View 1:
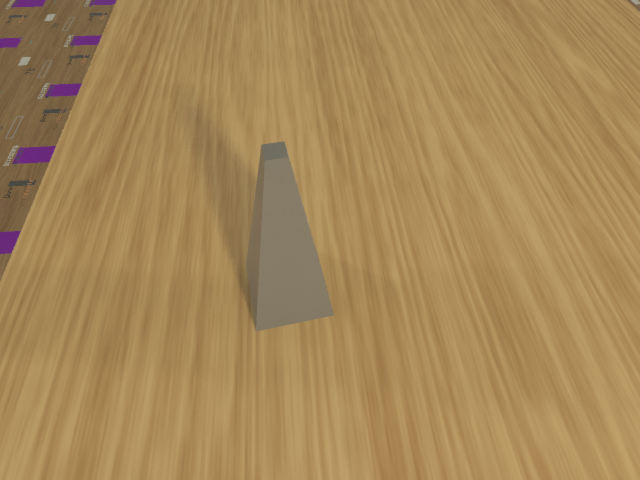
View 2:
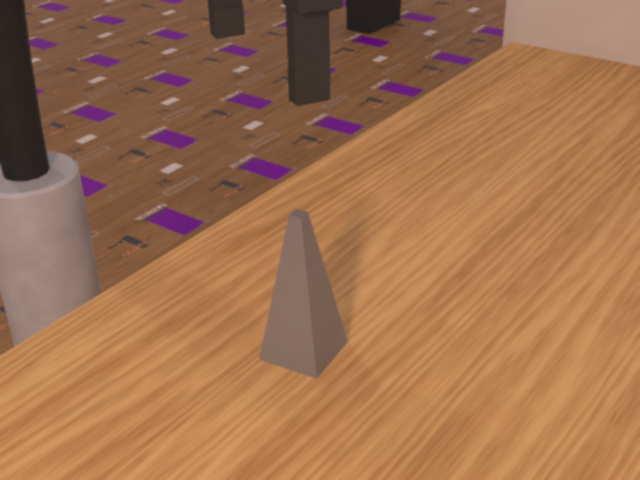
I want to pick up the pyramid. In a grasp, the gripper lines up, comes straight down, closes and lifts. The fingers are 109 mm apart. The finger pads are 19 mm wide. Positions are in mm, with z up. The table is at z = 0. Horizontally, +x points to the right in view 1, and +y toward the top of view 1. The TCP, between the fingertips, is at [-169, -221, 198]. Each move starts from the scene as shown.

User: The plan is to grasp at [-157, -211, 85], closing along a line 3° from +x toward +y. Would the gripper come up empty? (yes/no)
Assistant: no

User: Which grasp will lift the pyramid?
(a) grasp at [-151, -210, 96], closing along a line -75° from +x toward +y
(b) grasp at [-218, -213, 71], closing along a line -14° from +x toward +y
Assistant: (a)

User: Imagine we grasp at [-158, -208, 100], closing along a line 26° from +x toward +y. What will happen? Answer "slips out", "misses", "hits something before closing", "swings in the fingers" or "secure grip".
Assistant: secure grip
